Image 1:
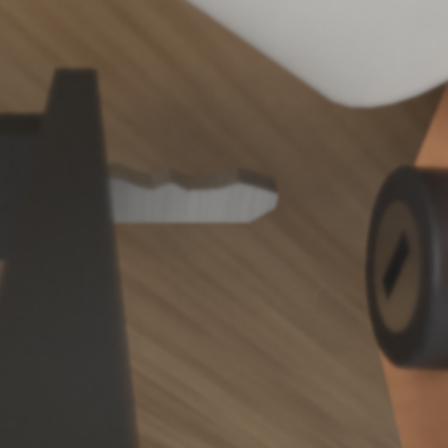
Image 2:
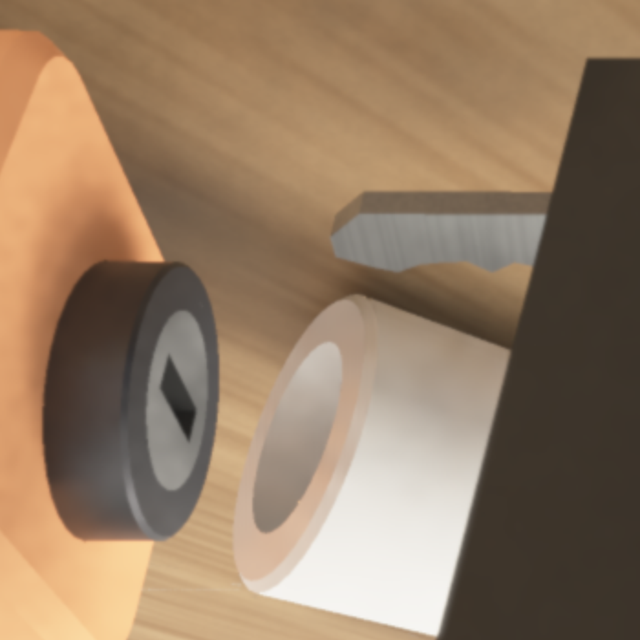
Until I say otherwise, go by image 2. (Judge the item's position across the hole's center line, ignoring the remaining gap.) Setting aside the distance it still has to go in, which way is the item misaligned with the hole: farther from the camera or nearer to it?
Farther
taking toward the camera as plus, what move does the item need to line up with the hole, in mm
+4.9 mm
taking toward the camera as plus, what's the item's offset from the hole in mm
-4.9 mm
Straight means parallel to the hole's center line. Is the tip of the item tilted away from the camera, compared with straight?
Yes
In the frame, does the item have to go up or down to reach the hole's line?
It has to go down in the frame.
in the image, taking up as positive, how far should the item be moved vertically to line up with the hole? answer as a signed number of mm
-14.0 mm
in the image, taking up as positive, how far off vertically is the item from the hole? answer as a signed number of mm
+14.0 mm
